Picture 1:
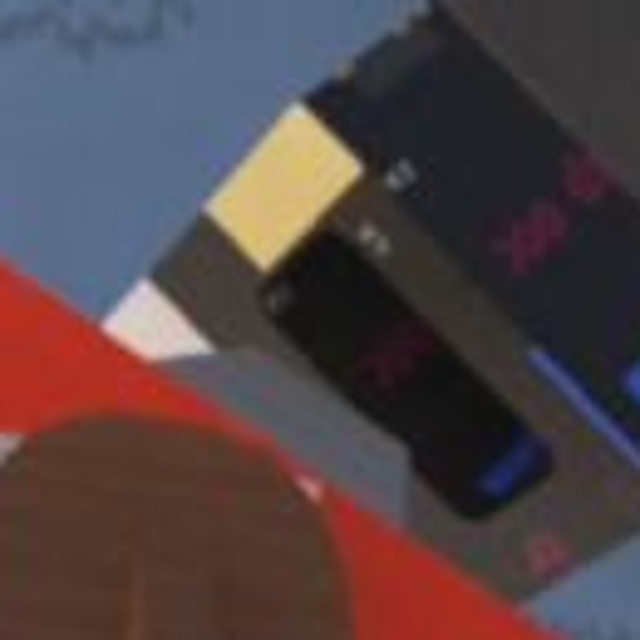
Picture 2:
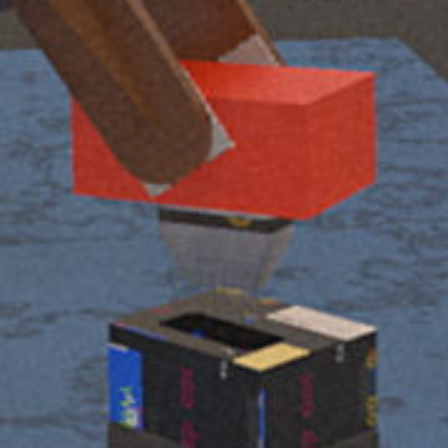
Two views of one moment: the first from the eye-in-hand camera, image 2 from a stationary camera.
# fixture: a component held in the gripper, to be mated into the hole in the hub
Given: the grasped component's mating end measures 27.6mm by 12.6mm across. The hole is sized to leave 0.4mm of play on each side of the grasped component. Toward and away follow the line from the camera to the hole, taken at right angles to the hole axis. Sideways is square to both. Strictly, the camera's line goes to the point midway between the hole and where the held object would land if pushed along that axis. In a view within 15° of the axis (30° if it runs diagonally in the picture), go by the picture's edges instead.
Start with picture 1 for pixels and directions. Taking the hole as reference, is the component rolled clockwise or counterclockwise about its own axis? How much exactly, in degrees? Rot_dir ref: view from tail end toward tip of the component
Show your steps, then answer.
Across its tip, its midline runs from (234, 371) to (398, 481)
Matched to the hole, that would run from (245, 354) to (385, 497)
So it's rolled about 17° counterclockwise
=> Counterclockwise, 17 degrees
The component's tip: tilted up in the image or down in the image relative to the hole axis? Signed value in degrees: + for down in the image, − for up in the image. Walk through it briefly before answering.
Tip at (314, 425)
10 mm back along its center line: (248, 491)
If it were straight, that would be at (247, 489)
The difference has a component of 2.7 px down in the image
At about 12.75 px/mm, that's 2.7 / 12.75 = 0.2 mm
Its tail end leans asin(0.2 / 10) = 1° that way, so its tip points up in the image
=> -1
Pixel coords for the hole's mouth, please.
(401, 379)
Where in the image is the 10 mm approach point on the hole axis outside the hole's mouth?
(340, 438)
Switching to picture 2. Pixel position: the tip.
(226, 282)
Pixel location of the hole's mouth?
(220, 331)
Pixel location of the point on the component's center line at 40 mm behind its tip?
(222, 103)
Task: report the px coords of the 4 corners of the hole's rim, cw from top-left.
(152, 323), (193, 310), (291, 338), (249, 353)
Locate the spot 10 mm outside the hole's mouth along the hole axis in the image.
(220, 287)
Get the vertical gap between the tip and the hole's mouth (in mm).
11.7 mm
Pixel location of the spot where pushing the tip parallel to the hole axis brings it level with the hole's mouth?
(226, 334)
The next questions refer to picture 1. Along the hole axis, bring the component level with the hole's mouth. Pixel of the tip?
(386, 356)
